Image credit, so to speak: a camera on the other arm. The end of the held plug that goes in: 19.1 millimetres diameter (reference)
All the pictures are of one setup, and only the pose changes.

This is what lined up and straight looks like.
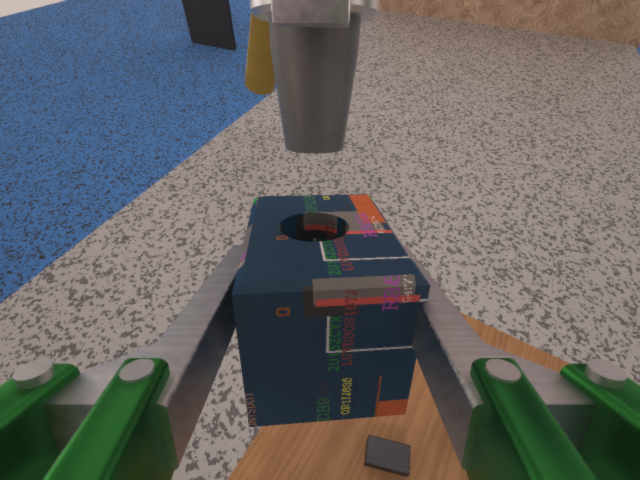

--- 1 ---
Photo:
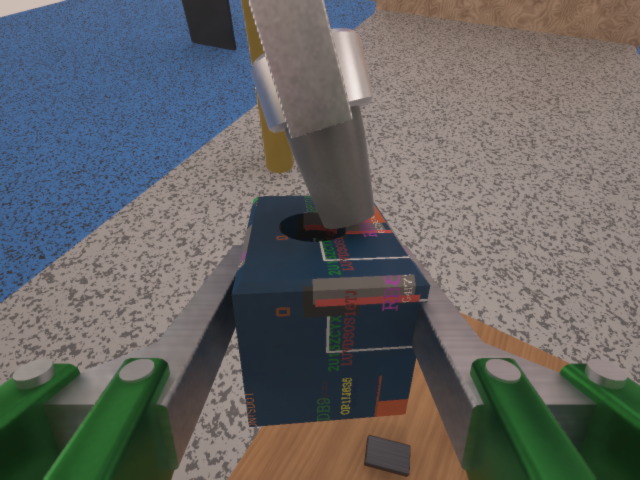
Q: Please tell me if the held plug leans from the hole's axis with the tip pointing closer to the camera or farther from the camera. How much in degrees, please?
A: Closer, 9°

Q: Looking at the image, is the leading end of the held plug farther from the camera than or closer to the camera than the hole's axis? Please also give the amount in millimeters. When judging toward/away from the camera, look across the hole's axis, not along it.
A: Closer, 0.4 mm

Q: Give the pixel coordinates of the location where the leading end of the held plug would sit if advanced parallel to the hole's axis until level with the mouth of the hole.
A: (348, 227)

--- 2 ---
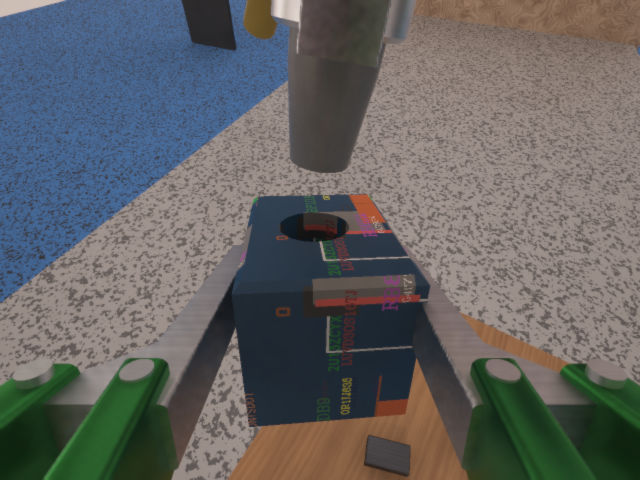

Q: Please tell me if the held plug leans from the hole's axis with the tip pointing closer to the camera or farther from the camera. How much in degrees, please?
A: Farther, 8°

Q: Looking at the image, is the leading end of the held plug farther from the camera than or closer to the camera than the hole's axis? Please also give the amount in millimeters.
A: Closer, 3.2 mm

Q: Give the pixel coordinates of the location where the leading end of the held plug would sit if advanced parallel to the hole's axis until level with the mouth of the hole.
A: (318, 230)

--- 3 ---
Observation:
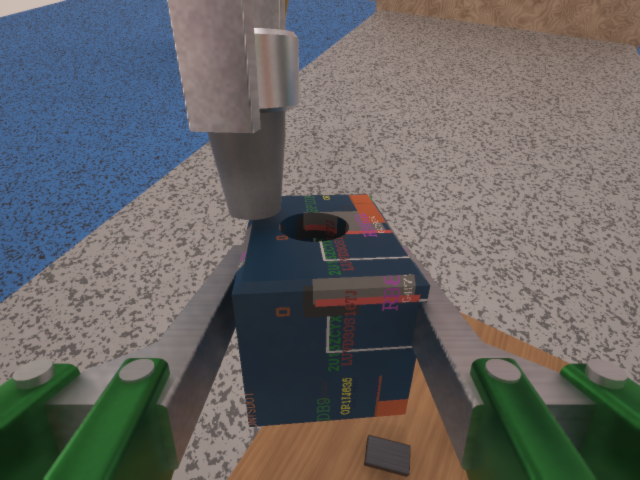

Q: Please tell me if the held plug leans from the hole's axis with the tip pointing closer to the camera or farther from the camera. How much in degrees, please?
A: Farther, 1°

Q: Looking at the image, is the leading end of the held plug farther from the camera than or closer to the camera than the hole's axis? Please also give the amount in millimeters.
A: Farther, 4.8 mm

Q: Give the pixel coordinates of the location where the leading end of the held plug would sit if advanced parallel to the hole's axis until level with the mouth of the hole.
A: (256, 220)

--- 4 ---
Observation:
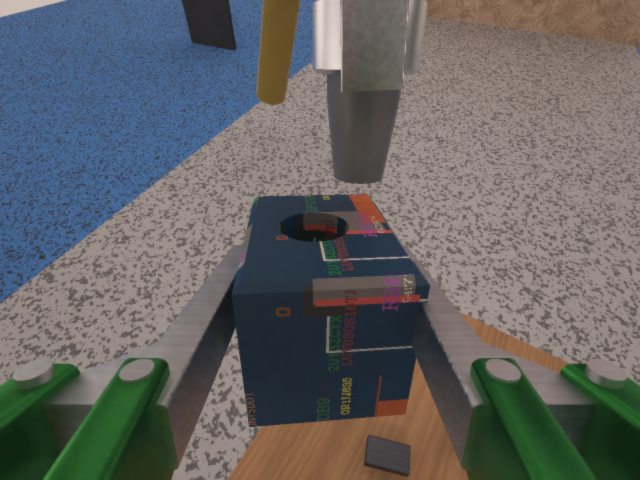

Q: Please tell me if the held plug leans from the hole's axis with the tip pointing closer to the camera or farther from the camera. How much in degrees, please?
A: 0°

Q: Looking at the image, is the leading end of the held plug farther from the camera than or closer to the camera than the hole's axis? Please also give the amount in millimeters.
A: Farther, 12.1 mm

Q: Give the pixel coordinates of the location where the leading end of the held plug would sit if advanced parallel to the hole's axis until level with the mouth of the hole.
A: (355, 210)

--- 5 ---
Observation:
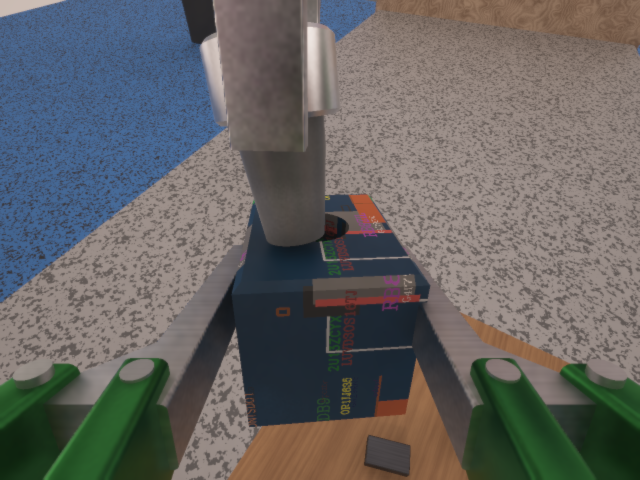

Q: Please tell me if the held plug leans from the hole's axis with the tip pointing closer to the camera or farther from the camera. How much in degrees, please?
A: Closer, 6°

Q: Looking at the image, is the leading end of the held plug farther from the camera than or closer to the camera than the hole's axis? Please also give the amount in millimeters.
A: Closer, 10.3 mm

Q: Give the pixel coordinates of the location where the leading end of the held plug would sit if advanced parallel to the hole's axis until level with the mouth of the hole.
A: (295, 243)
